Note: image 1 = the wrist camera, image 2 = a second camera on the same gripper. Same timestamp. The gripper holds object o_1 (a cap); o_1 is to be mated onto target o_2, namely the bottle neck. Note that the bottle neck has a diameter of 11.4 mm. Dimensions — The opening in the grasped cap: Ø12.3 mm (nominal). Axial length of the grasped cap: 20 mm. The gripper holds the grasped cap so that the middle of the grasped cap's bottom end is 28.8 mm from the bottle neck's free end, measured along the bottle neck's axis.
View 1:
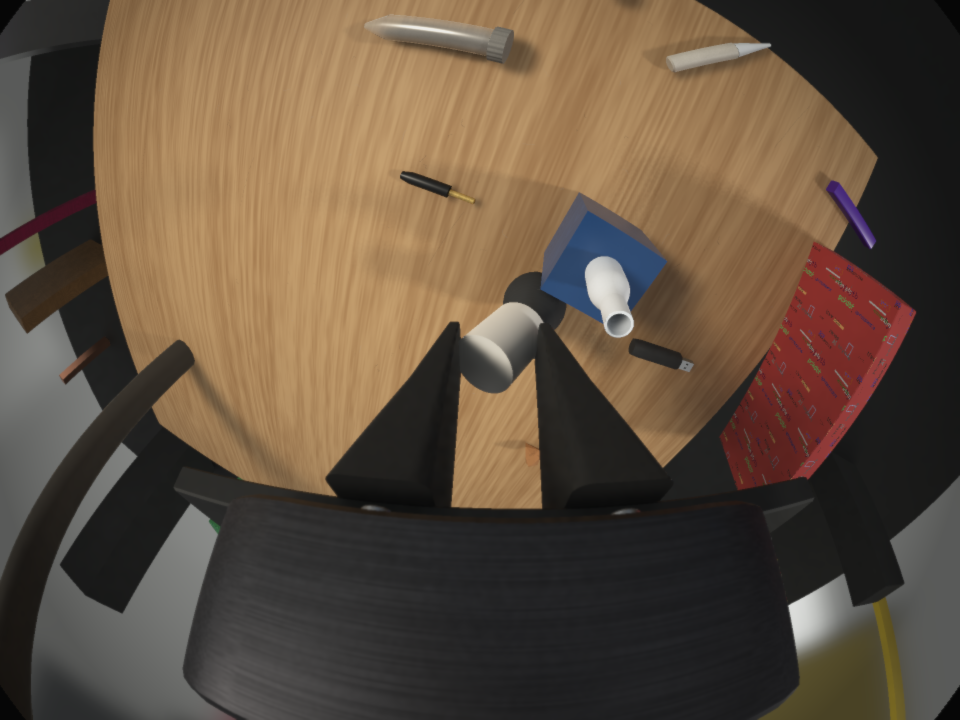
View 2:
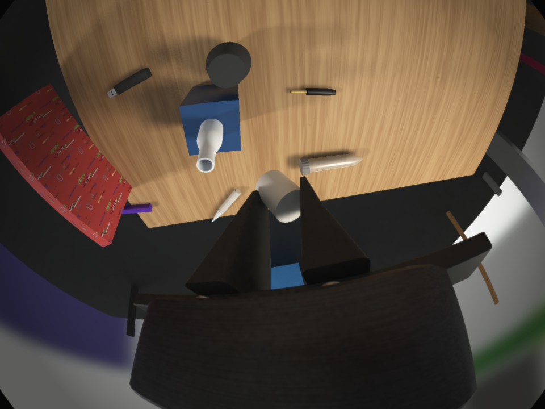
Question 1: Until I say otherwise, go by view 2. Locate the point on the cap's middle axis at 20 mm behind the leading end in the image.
[292, 206]

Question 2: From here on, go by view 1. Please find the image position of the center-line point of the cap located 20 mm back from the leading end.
[482, 365]

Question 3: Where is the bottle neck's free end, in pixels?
[619, 324]

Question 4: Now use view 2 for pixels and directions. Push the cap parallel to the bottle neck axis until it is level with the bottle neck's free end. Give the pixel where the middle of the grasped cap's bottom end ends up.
[263, 153]

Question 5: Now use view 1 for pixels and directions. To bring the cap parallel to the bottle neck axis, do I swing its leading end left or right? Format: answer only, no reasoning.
left

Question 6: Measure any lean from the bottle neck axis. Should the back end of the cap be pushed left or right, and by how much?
Right, 21°

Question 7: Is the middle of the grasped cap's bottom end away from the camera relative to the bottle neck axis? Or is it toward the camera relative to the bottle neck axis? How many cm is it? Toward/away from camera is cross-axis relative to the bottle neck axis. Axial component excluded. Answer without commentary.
toward, 1.71 cm

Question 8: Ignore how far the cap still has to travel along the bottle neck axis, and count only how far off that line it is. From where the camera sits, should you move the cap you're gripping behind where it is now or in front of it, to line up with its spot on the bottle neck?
Behind

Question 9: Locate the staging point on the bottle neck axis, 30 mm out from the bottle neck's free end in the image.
[631, 373]

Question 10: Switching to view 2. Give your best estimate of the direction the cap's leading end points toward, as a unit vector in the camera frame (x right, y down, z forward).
[-0.47, -0.54, 0.70]

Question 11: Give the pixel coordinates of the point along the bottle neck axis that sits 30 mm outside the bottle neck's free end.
[200, 200]

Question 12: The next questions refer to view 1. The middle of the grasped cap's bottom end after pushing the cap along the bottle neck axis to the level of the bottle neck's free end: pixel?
[527, 289]

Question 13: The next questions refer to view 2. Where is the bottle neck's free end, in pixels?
[205, 165]

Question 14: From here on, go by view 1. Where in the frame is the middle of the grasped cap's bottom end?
[519, 329]

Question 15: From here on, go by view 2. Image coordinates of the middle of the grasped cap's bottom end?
[270, 184]

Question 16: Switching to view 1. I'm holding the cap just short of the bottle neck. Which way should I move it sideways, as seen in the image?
Right.

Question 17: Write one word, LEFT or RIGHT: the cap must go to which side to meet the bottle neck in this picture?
RIGHT

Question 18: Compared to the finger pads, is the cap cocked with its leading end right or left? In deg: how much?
right, 30 deg

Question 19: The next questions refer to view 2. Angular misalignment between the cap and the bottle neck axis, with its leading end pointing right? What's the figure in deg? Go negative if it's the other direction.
-18

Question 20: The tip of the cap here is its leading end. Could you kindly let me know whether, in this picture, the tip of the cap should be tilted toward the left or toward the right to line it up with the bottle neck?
The tip should be tilted toward the right.
